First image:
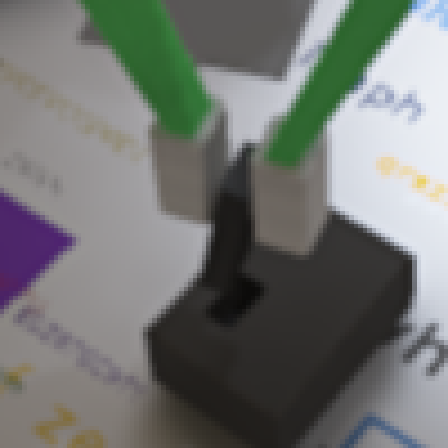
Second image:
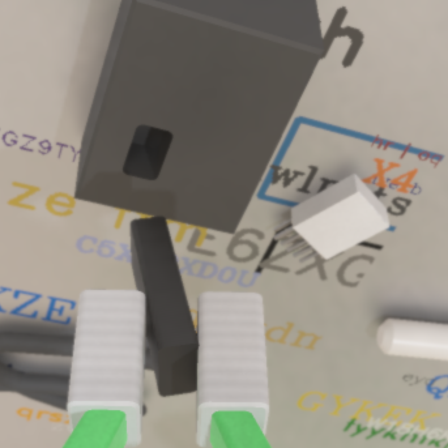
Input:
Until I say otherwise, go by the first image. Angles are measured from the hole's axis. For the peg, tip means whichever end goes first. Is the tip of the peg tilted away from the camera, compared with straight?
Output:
Yes
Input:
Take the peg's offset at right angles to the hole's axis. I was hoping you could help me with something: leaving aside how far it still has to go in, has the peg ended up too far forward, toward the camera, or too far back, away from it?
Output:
forward
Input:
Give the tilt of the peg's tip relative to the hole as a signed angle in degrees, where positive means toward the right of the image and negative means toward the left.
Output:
-11°
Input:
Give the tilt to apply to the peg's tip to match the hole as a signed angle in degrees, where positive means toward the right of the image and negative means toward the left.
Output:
+11°
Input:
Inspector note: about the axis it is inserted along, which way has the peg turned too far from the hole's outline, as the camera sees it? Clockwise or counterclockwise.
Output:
counterclockwise
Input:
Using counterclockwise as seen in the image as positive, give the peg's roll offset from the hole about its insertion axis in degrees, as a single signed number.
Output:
16
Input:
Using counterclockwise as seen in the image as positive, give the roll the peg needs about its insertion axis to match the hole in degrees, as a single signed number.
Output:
-16
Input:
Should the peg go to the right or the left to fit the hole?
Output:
It should go to the right.
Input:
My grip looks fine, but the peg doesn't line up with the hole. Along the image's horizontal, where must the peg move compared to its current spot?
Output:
To the right of it.
